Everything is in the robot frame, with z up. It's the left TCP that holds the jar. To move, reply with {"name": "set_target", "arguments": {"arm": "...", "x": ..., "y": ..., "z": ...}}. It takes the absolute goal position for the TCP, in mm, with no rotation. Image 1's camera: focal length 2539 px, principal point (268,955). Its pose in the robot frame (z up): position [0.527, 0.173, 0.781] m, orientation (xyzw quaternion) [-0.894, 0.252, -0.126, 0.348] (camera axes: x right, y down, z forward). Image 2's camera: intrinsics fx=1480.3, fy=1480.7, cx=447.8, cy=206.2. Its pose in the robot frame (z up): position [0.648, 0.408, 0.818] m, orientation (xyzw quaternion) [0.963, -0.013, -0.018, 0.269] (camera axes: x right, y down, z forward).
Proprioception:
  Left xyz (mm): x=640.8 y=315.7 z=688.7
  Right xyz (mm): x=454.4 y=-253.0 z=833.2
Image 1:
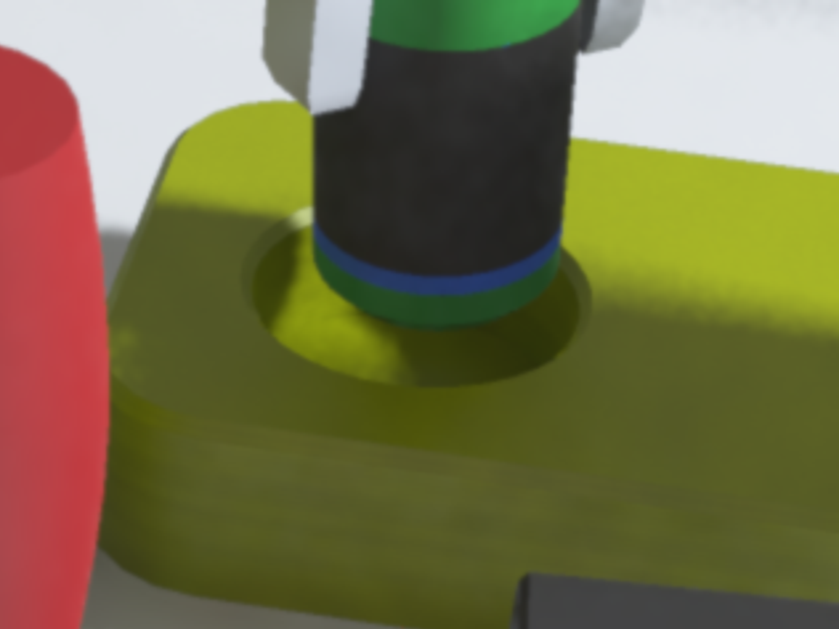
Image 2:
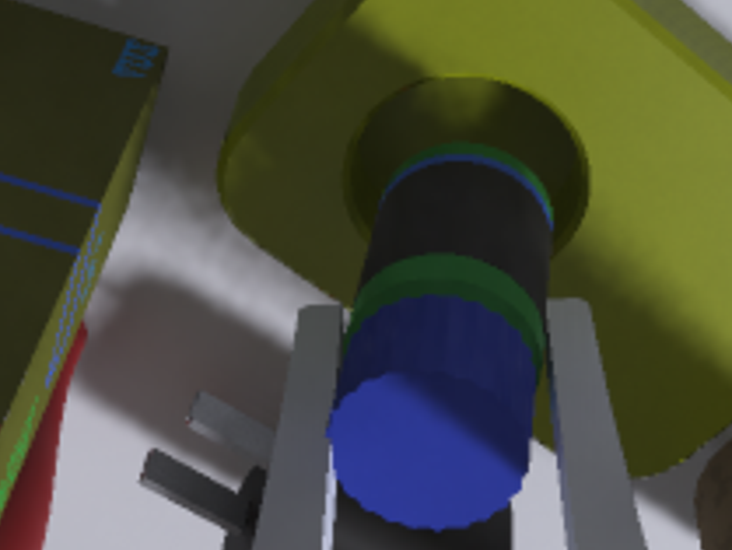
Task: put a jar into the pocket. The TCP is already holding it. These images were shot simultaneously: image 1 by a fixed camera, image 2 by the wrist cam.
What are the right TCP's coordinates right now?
x=454.4 y=-253.0 z=833.2

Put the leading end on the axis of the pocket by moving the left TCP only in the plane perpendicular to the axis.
{"name": "set_target", "arguments": {"arm": "left", "x": 640.7, "y": 317.8, "z": 688.7}}

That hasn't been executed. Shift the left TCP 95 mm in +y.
{"name": "set_target", "arguments": {"arm": "left", "x": 640.8, "y": 410.7, "z": 688.7}}
